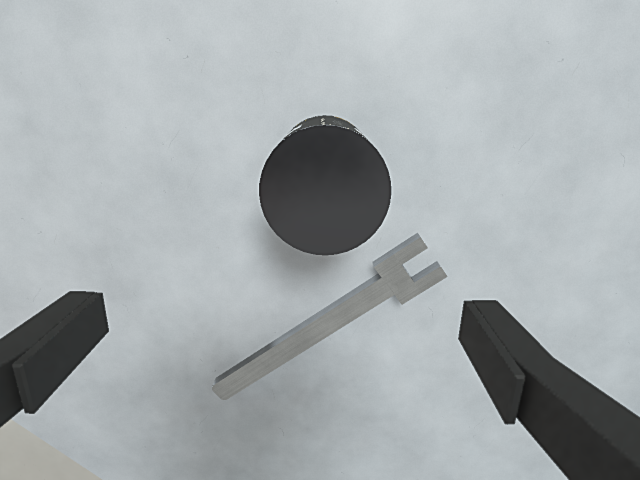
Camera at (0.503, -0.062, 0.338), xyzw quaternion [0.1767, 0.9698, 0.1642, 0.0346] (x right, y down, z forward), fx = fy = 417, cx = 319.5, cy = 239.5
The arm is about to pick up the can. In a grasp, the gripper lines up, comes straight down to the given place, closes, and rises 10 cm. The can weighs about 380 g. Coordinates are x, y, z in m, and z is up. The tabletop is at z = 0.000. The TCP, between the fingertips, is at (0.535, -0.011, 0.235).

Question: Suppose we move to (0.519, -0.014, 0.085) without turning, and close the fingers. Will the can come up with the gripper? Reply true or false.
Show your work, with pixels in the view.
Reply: Open fingertips: (246, 178) and (407, 181)
Their height above the table: 0.085 m
Way in: clear.
The fingers overlap it by 0.025 m from their tips.
Width at the pads: 0.073 m
Once gripped, the pads press on it head-on.
Weight: about 380 g
Center of mass: (324, 175), 0.003 m horizontally from the middle of where it's gripped
The pads can hold that.
Answer: true

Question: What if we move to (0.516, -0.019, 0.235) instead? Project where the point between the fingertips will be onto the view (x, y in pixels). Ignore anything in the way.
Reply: (336, 267)

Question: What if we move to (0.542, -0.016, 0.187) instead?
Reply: (271, 248)
